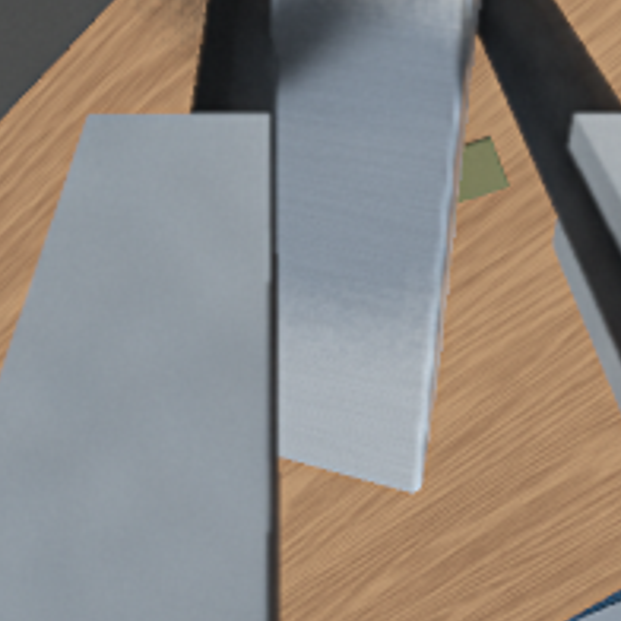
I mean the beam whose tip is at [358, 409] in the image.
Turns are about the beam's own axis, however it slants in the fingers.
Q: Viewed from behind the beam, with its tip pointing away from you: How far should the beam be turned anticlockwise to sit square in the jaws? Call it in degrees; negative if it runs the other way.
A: 17

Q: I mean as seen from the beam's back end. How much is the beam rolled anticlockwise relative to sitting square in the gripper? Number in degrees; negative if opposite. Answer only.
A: -17

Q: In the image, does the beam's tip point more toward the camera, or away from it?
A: away

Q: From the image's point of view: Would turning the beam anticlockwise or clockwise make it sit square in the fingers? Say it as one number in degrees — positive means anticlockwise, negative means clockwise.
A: 17
